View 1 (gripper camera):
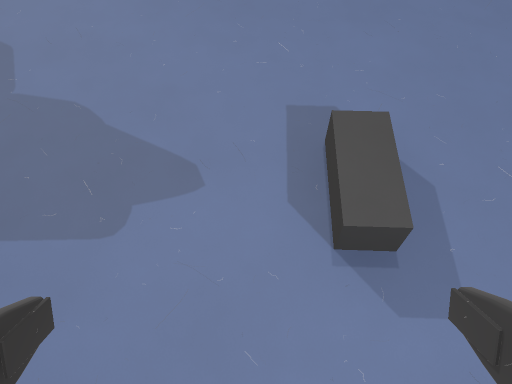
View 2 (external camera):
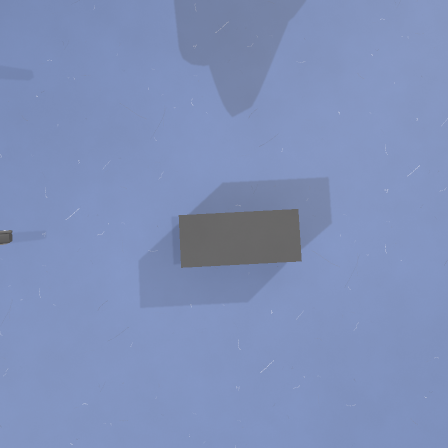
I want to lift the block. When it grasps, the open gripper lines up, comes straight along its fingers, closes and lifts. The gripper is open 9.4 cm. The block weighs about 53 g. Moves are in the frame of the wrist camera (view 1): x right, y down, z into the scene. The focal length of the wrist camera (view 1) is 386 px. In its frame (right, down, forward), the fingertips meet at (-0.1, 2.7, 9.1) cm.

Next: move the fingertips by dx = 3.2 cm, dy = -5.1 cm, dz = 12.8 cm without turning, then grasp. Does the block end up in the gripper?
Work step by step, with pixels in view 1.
Open fingertips: (227, 152) and (392, 149)
Their height above the table: 1.0 cm
Way in: clear.
The fingers overlap it by 2.7 cm from their tips.
Width at the pads: 3.2 cm
Once gripped, the pads press on it head-on.
Weight: about 53 g
Center of mass: (362, 177)
The pads can hold that.
Answer: Yes
